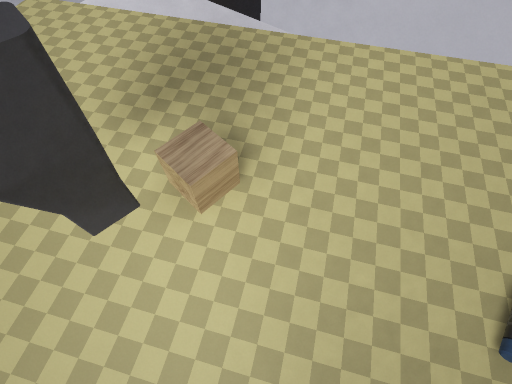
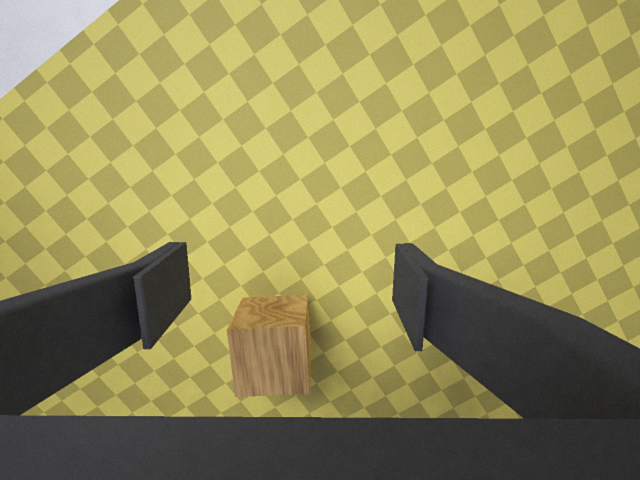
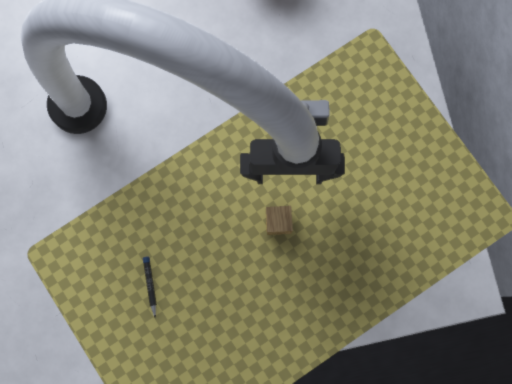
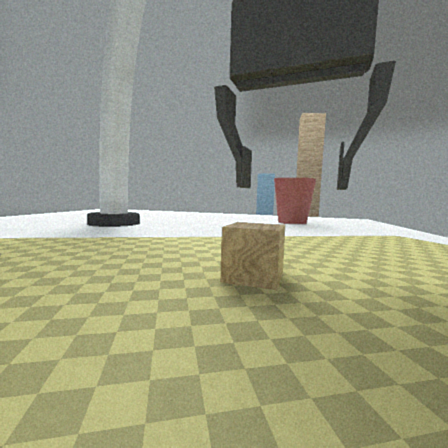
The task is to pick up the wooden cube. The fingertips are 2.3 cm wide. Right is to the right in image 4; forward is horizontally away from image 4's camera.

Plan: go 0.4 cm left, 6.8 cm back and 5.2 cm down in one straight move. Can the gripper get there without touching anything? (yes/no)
no
